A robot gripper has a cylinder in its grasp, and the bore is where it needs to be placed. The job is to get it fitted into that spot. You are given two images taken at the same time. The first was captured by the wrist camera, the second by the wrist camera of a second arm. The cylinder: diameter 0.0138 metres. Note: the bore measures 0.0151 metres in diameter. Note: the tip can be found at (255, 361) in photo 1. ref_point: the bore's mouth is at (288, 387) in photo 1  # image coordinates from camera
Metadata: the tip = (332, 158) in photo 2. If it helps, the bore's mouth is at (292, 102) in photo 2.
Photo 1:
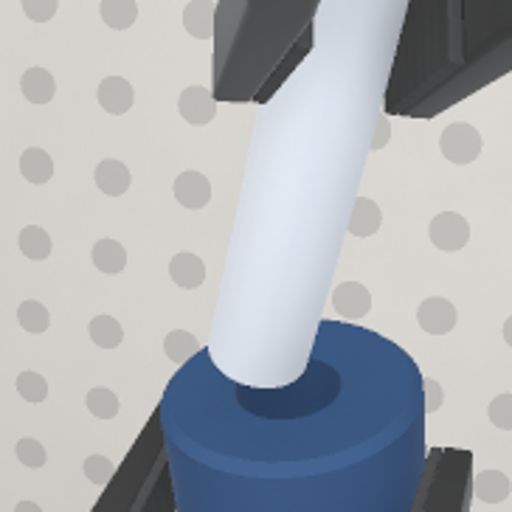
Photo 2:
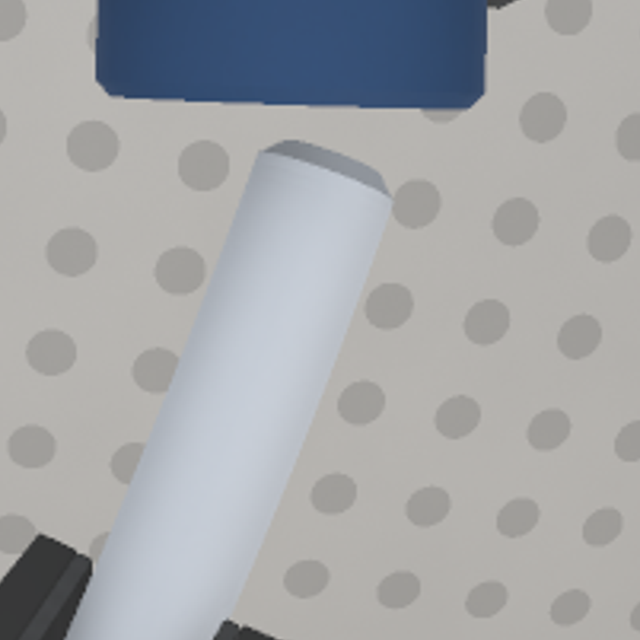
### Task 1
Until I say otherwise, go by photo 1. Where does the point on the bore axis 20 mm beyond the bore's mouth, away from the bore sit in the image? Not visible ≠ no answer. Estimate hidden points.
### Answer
(273, 262)

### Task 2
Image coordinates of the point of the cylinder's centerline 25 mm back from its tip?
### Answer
(291, 220)

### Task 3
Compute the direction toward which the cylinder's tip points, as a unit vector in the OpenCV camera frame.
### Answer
[-0.06, 0.75, 0.65]

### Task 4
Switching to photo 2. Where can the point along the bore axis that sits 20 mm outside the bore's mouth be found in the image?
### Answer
(282, 309)

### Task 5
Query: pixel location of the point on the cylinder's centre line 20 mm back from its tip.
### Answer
(258, 357)

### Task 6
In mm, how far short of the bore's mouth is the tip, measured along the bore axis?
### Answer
5 mm

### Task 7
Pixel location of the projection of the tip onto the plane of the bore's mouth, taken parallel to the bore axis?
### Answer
(334, 103)

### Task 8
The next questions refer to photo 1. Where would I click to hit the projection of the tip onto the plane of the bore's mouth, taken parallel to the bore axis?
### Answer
(259, 391)

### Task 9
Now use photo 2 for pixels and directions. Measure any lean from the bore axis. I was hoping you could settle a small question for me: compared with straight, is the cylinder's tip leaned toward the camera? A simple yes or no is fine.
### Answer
No

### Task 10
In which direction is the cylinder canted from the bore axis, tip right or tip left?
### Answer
Right

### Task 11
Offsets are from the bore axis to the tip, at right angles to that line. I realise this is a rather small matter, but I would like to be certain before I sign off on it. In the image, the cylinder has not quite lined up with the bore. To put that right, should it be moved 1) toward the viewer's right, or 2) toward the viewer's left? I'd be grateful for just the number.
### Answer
2

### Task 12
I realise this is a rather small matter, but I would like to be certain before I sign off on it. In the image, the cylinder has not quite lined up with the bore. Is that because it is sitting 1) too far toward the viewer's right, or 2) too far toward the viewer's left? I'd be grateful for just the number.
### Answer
1

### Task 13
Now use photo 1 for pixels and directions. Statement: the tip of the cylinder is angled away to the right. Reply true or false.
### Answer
false

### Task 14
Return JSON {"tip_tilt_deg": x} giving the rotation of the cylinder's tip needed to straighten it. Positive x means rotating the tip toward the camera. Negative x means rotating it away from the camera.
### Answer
{"tip_tilt_deg": 13}

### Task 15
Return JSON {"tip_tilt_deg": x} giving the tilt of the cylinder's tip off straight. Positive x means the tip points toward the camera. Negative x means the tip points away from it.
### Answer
{"tip_tilt_deg": -13}
